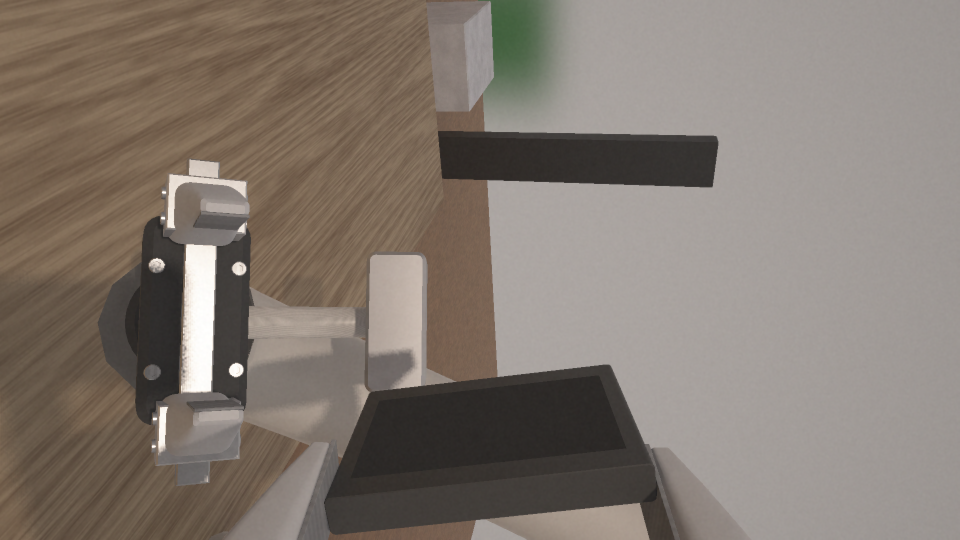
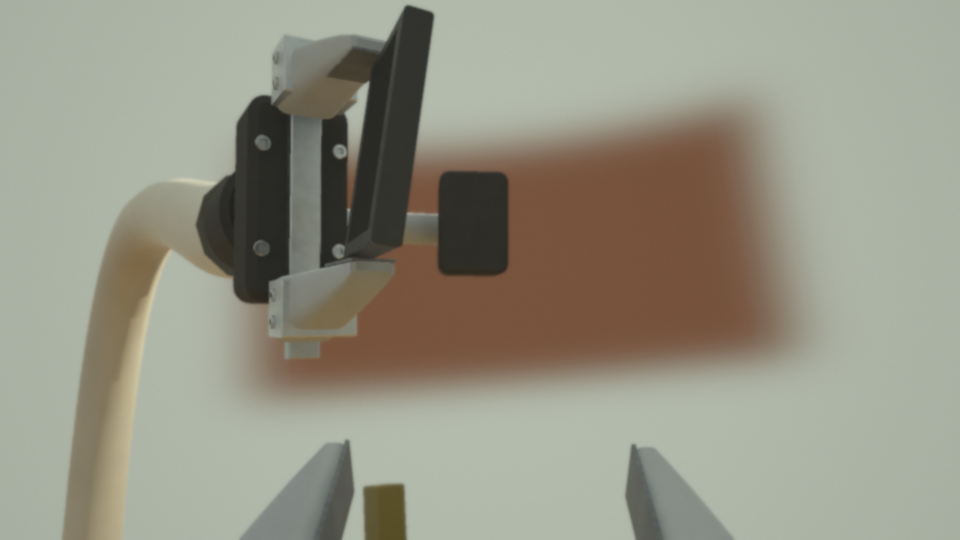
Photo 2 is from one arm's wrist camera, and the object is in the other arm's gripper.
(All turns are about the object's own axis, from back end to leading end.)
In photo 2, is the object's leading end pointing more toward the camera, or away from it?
toward
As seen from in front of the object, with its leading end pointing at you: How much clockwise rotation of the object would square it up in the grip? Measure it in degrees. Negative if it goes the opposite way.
-8
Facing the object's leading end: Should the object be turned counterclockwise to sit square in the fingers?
yes
